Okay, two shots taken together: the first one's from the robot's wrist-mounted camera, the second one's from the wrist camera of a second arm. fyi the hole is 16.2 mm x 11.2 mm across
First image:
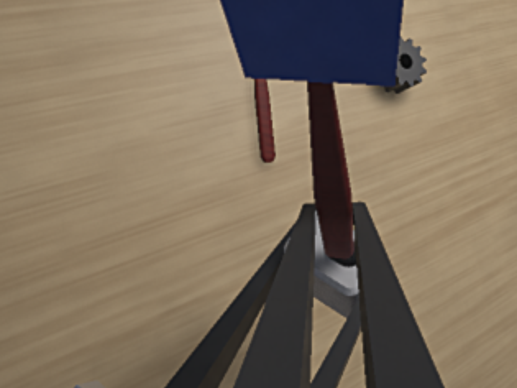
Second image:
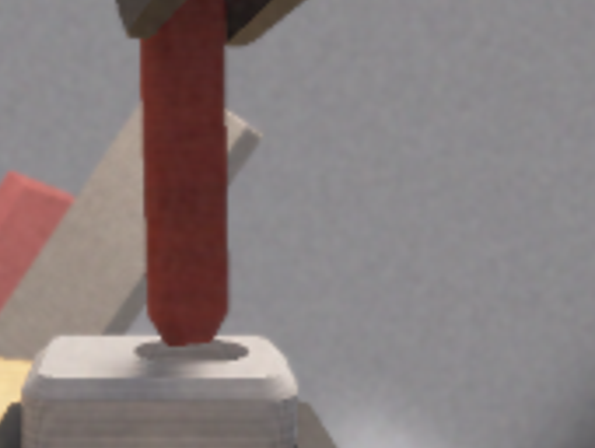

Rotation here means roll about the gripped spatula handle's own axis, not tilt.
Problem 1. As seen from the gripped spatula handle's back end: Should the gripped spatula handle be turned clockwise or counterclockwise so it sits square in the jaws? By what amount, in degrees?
Counterclockwise, 8°
